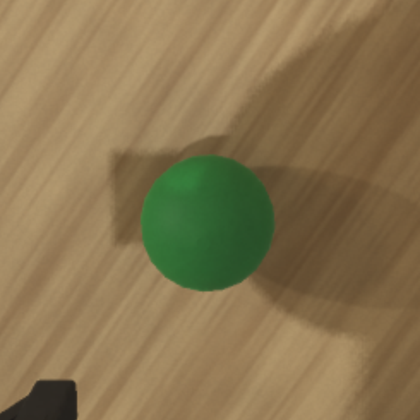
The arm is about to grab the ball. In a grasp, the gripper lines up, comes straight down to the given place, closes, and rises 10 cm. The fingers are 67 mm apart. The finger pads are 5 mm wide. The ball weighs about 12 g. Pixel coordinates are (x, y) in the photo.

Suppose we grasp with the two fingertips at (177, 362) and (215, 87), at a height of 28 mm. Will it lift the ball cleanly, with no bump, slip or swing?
No.
